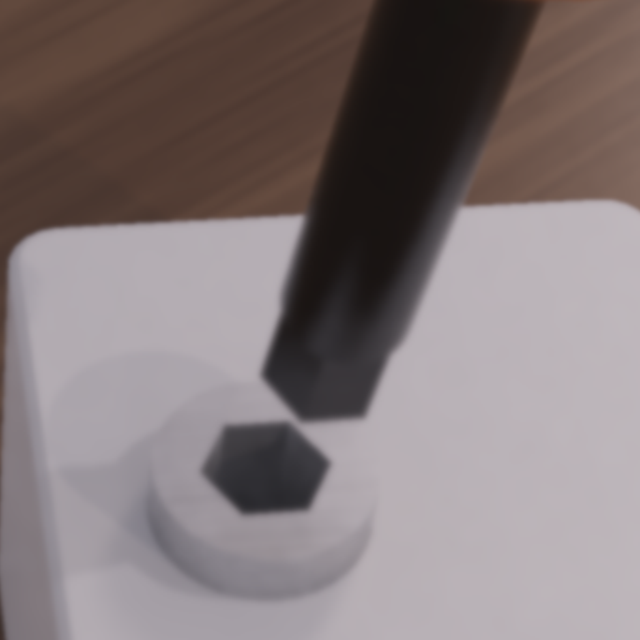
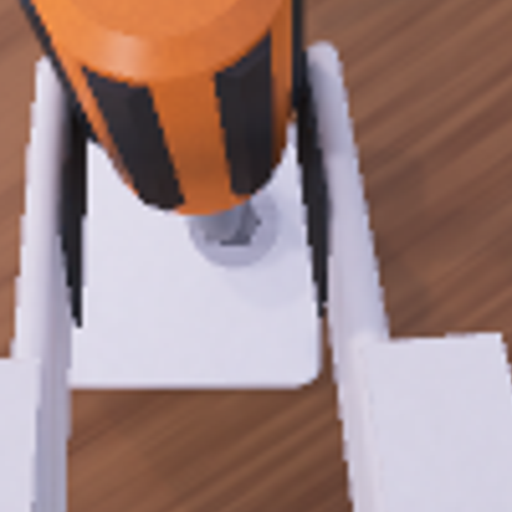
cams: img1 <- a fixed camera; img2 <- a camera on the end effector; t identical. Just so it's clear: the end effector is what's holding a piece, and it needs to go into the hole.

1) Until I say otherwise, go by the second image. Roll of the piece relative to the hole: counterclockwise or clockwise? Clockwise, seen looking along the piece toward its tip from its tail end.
Counterclockwise
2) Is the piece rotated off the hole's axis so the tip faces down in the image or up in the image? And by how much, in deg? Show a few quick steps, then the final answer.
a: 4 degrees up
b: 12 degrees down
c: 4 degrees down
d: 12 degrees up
Tip at (217, 219)
50 mm back along its center line: (201, 148)
If it were straight, that would be at (216, 218)
The difference has a component of 70.0 px up in the image
At about 6.74 px/mm, that's 70.0 / 6.74 = 10.4 mm
Its tail end leans asin(10.4 / 50) = 12° that way, so its tip points down in the image
So: b
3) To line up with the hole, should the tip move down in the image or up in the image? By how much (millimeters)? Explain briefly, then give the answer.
Tip at (217, 219), hole at (233, 222)
Gap along the axis ≈ 10.9 mm
Pushed straight in, it lands at (217, 220)
Its miss has a component of 2.1 px up in the image
Scale that way ≈ 5.16 px/mm
Offset = 2.1 / 5.16 = 0.4 mm
So: Down, 0.4 mm
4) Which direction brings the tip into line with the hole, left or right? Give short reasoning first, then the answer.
Tip at (217, 219), hole at (233, 222)
Gap along the axis ≈ 10.9 mm
Pushed straight in, it lands at (217, 220)
Its miss has a component of 16.2 px left
Scale that way ≈ 5.18 px/mm
Offset = 16.2 / 5.18 = 3.1 mm
So: Right
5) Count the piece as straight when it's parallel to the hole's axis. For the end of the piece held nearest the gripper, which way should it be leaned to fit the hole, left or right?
right
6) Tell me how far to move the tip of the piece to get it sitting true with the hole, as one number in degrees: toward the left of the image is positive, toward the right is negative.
3°
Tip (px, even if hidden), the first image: (321, 375)
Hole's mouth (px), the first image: (266, 467)
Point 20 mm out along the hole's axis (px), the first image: (291, 289)
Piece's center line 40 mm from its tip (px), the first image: (437, 58)
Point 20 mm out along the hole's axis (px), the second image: (234, 222)
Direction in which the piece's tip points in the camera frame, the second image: [0.06, 0.37, 0.93]
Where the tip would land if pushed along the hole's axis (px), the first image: (306, 468)
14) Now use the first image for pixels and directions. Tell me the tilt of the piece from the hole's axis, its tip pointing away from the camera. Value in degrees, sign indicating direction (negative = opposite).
+11
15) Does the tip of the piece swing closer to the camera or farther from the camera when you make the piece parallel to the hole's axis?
Closer
